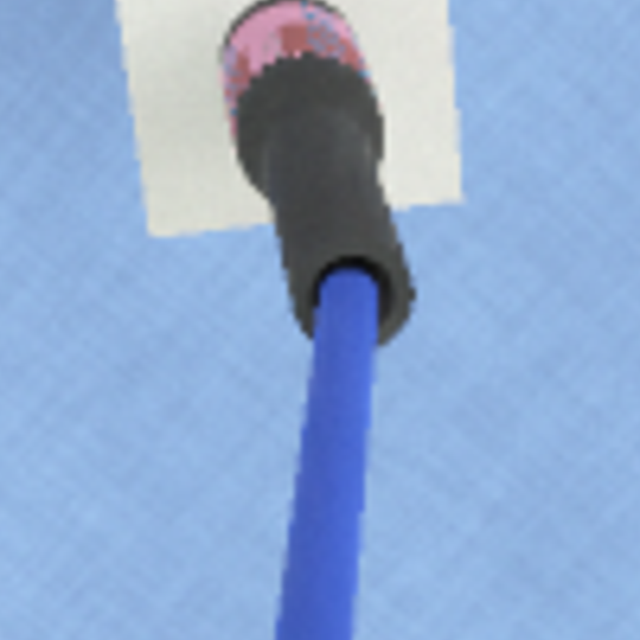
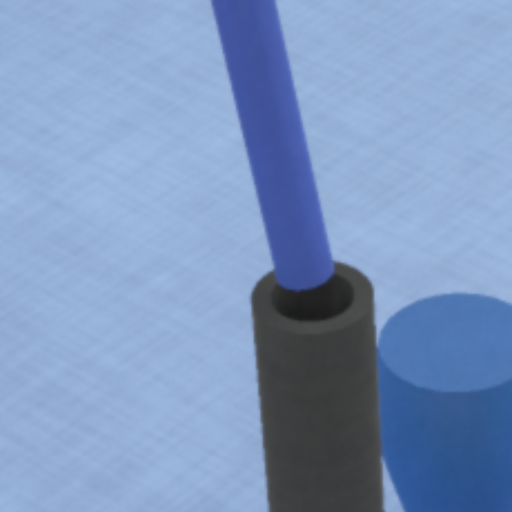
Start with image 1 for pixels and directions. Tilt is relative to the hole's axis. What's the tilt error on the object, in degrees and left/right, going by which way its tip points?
7° right
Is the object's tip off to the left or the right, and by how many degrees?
The right, 7°
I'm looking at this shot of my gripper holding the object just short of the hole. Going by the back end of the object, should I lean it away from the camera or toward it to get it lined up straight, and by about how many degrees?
Away from the camera, 3°
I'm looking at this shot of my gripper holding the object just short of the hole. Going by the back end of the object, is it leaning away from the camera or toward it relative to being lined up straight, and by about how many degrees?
Toward the camera, 3°
